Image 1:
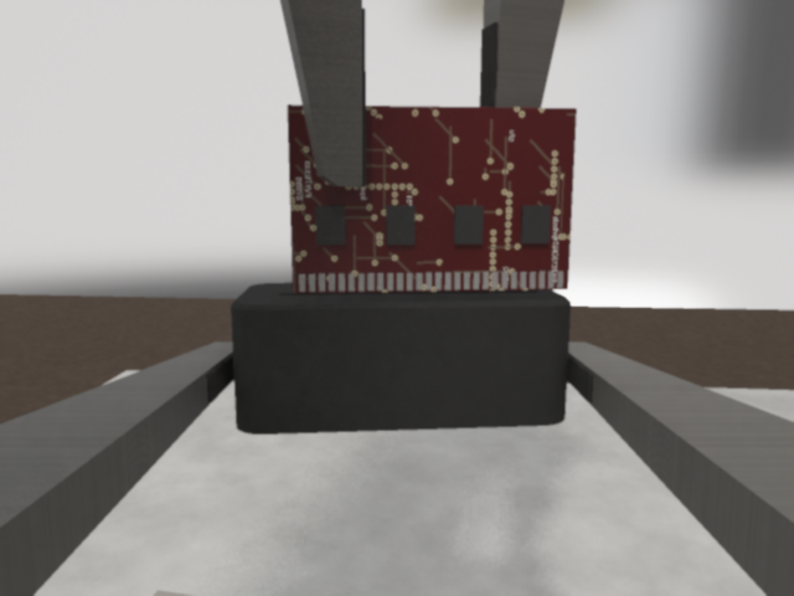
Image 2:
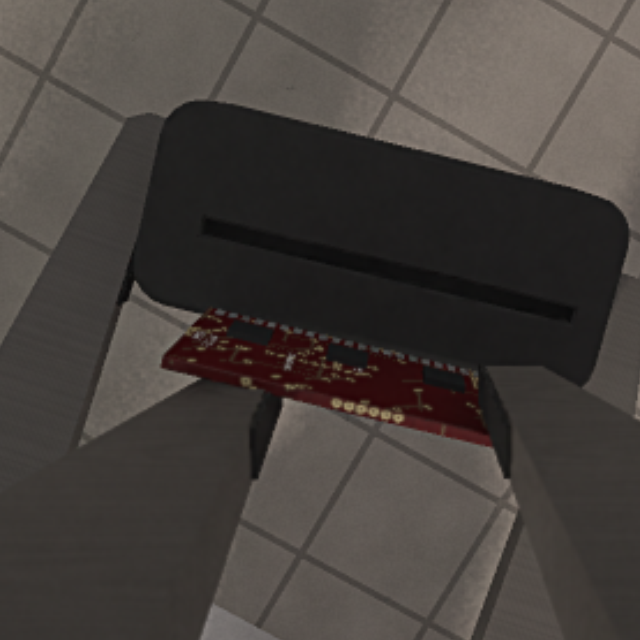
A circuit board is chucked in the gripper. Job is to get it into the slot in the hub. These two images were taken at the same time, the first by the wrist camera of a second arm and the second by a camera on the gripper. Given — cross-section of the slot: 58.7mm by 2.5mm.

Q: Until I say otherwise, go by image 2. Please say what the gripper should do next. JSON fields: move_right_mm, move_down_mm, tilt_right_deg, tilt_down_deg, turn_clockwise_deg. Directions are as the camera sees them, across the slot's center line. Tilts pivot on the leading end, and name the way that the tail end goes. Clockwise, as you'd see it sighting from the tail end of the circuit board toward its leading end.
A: {"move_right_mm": -0.4, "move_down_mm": -12.8, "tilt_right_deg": 0, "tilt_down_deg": 0, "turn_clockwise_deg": 0}
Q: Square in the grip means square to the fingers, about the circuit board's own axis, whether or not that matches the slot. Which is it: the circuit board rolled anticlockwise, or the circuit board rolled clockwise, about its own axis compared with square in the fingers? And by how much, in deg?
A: Clockwise, 14.1 degrees
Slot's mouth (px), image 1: [409, 292]
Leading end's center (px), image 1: [432, 291]
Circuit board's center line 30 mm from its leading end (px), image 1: [433, 143]
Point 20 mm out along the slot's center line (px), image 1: [410, 204]
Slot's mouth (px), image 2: [389, 271]
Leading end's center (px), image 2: [391, 356]
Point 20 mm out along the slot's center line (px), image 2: [390, 290]
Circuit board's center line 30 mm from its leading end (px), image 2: [393, 403]
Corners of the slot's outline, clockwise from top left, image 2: [205, 218], [574, 308], [570, 324], [201, 234]
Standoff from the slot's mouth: 2.4 mm
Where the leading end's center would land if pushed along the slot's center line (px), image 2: [391, 353]
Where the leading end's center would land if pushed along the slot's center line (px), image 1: [432, 302]
